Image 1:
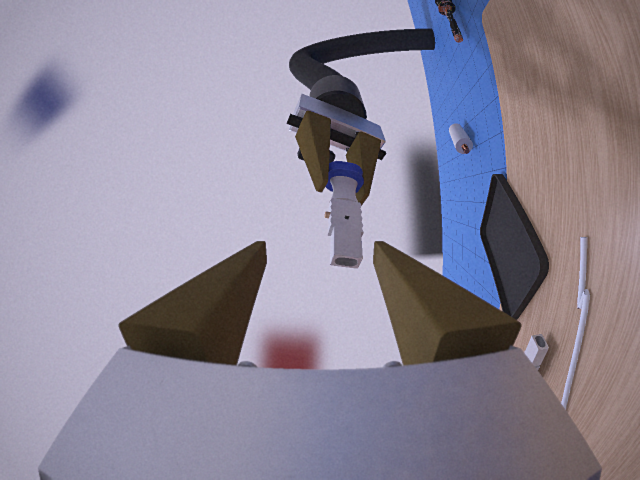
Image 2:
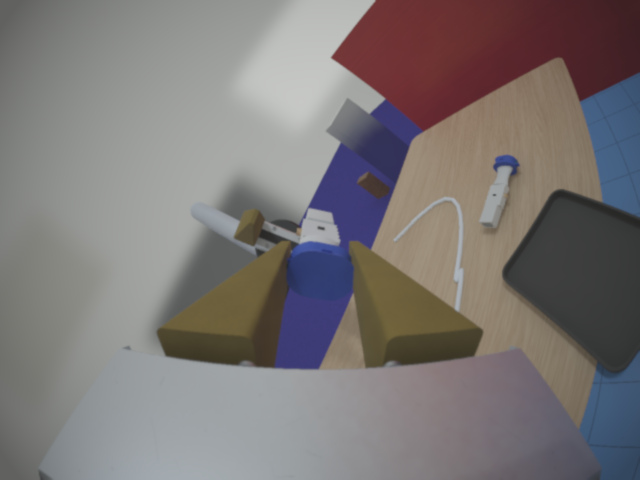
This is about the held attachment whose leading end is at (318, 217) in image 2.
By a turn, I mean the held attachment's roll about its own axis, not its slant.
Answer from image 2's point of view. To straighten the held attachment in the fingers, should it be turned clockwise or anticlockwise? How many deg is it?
13 degrees anticlockwise
